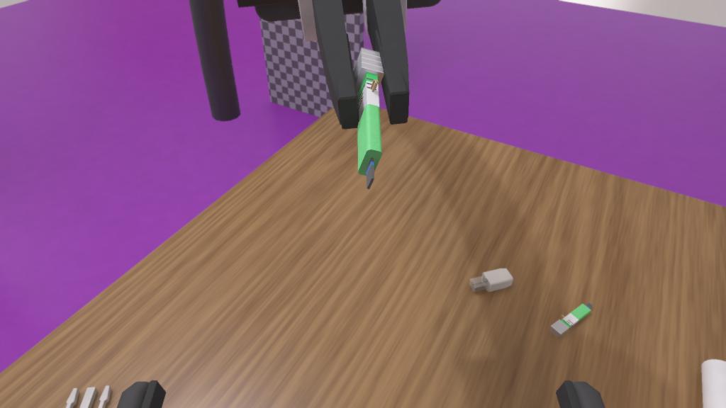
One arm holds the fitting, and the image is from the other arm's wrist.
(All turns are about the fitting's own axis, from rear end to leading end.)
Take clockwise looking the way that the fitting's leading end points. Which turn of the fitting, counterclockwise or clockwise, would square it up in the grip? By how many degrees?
20° clockwise
